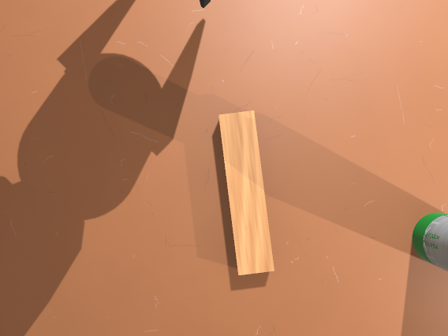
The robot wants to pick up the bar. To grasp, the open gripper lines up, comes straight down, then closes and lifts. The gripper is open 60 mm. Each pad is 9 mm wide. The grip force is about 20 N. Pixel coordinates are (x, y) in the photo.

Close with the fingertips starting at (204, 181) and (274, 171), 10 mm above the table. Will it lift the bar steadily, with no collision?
Yes
